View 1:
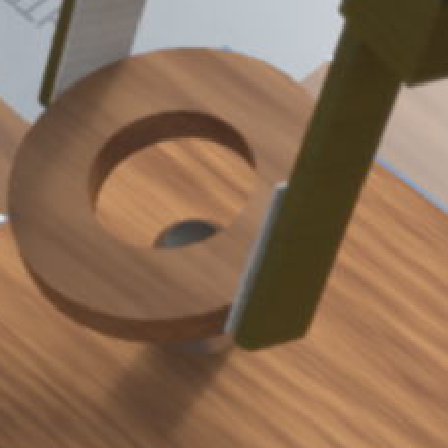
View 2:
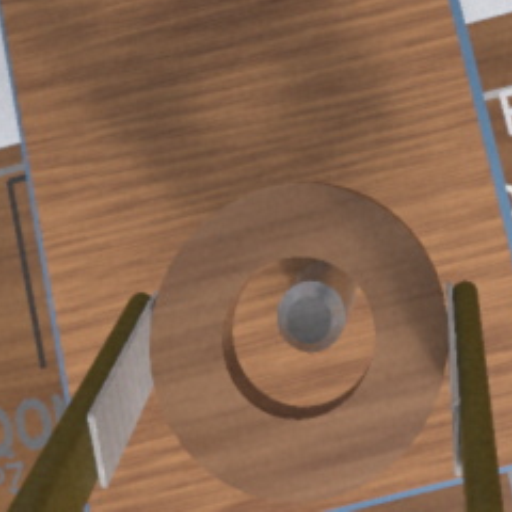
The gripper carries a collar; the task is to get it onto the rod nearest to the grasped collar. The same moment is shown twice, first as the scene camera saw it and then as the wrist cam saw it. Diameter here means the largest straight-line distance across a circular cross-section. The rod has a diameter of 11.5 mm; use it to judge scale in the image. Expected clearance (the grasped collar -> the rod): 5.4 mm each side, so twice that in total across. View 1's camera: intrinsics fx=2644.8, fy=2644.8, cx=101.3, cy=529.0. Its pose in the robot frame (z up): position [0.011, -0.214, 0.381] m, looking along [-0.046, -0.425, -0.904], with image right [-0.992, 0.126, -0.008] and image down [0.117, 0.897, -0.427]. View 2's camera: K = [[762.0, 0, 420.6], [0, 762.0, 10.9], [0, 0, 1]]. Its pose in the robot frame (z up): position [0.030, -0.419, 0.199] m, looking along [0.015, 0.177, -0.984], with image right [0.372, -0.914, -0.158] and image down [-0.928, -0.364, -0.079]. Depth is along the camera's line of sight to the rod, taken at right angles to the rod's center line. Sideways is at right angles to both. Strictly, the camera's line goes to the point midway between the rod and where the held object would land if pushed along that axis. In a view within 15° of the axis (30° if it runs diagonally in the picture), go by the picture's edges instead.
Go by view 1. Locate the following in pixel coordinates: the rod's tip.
(192, 242)

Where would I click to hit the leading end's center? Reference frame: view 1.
(177, 206)

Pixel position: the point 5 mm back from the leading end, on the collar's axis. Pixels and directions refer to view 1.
(172, 184)

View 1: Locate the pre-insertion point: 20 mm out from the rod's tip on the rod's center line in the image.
(179, 147)

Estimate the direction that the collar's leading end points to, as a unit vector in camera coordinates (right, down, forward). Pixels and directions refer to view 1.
[0.17, 0.48, 0.86]

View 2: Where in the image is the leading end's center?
(305, 327)

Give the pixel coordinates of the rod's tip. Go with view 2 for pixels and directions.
(309, 320)

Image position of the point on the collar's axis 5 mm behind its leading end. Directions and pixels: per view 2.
(299, 335)

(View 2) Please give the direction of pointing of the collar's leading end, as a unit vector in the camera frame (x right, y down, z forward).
[0.02, 0.19, 0.98]

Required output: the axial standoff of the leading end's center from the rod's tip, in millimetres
7.8

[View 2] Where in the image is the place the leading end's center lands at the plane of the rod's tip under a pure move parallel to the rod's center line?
(313, 313)

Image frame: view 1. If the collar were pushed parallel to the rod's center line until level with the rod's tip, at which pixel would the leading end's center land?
(182, 242)

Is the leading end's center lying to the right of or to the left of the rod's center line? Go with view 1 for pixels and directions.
left

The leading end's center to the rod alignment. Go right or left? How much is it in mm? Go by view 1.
1.2 mm right

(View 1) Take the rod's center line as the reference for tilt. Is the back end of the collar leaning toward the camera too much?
Yes

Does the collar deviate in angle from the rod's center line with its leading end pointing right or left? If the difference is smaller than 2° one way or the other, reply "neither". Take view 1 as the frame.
right

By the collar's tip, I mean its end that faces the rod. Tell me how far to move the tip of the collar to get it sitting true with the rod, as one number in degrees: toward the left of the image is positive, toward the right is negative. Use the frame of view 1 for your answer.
4°
